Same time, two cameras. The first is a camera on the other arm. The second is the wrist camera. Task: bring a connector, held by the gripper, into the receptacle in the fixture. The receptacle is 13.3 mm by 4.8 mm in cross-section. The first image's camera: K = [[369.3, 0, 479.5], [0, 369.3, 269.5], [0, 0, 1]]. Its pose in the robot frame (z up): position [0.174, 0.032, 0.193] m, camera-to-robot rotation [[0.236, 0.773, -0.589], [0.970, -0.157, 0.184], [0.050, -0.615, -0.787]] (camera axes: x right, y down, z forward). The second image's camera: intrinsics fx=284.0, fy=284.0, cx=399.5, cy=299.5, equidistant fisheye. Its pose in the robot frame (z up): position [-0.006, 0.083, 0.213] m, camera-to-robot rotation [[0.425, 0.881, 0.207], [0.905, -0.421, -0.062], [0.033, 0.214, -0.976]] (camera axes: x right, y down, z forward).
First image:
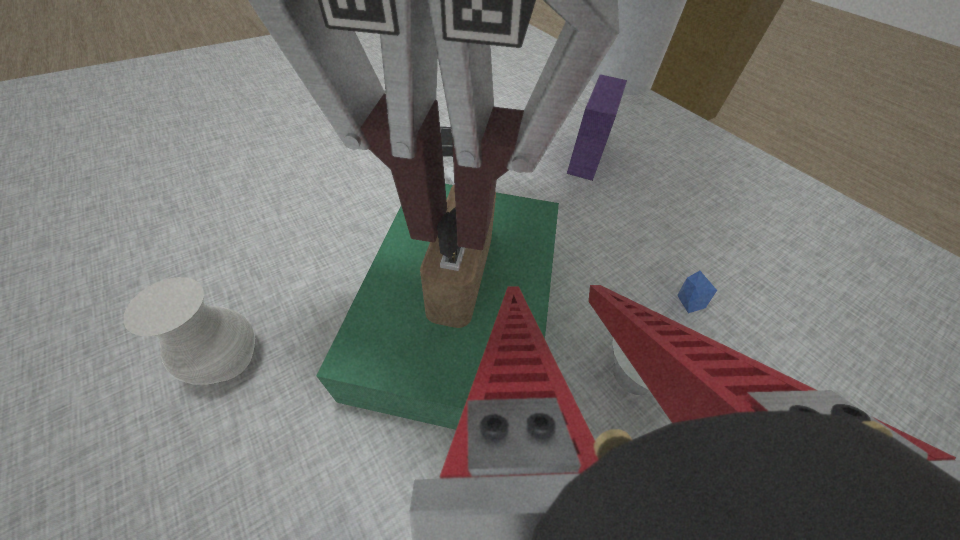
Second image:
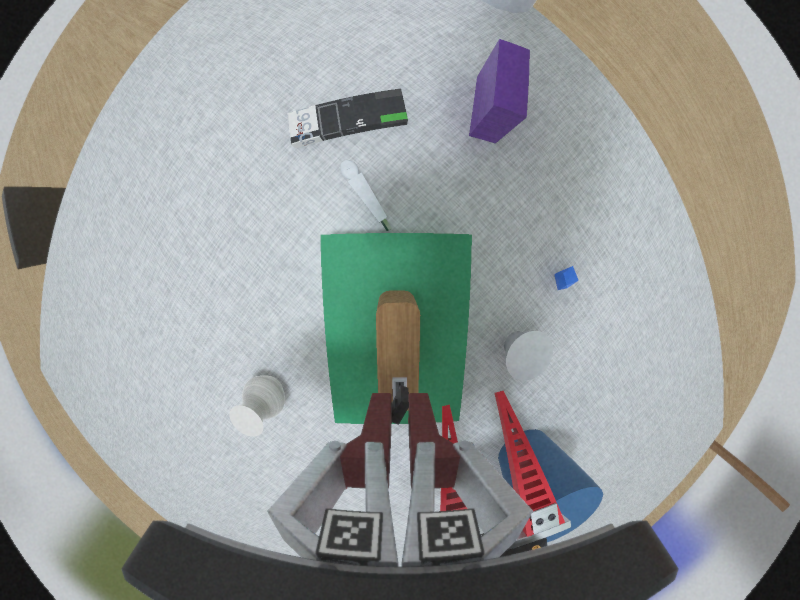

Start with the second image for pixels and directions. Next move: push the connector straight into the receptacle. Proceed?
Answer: Not yet. Roll the connector 23° counterclockwise, as seen from its back end. Then push it straight in.
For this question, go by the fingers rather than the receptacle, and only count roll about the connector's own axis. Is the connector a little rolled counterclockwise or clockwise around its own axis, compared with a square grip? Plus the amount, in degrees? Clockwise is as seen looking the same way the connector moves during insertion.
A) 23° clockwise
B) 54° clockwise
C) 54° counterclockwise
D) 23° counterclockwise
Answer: A
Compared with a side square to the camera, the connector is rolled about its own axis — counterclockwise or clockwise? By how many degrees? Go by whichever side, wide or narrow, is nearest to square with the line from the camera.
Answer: Clockwise, 23°
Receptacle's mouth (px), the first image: (454, 250)
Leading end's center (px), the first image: (453, 246)
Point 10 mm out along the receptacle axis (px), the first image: (453, 234)
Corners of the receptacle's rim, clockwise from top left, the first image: (452, 238), (463, 240), (455, 263), (444, 261)
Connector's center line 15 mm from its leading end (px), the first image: (452, 221)
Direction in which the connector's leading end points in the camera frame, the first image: [-0.01, 0.59, 0.80]
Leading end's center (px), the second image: (400, 395)
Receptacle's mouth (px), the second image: (399, 392)
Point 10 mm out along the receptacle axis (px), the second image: (400, 401)
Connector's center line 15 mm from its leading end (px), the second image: (400, 410)
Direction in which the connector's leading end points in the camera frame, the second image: [0.00, -0.25, 0.97]
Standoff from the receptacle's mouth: 3 mm
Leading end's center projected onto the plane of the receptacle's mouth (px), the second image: (399, 392)
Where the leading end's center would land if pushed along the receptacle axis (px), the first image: (454, 250)
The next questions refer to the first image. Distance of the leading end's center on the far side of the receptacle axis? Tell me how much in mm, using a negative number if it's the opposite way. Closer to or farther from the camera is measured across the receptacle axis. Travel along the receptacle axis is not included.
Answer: 0
